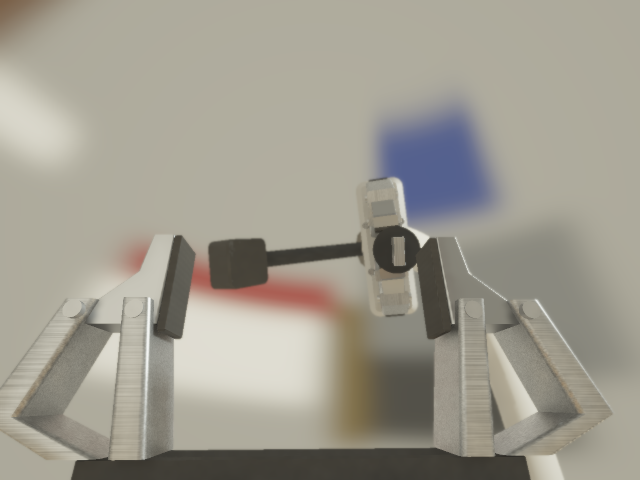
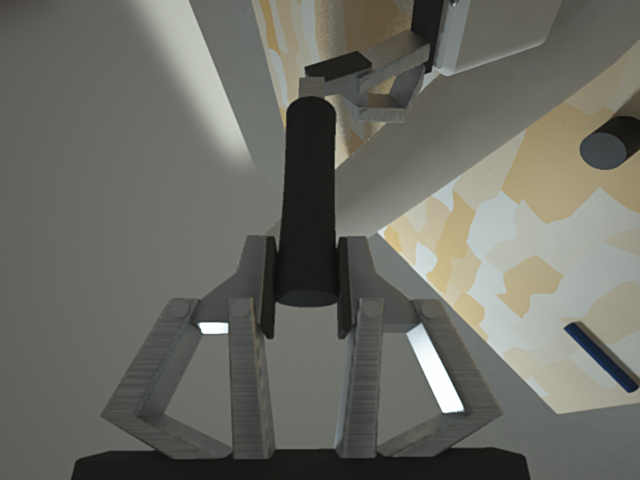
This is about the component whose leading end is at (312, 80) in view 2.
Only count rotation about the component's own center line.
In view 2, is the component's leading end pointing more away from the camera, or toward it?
Away
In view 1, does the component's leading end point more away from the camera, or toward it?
Toward
